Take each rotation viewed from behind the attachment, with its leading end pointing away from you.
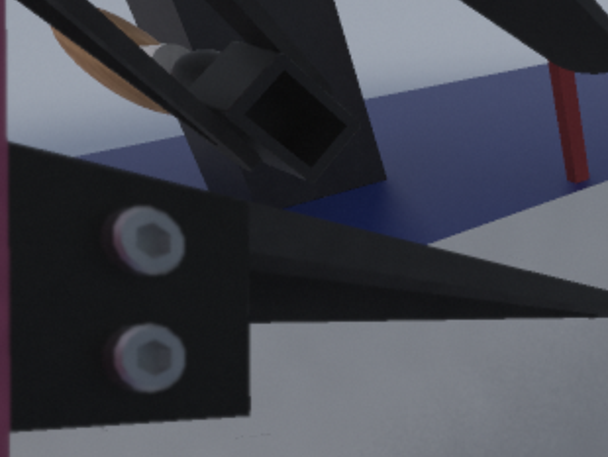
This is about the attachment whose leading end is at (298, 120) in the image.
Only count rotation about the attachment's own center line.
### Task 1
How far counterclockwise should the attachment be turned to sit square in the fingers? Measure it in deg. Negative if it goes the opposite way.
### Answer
4.6
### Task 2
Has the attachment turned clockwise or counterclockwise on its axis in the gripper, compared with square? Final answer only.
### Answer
clockwise
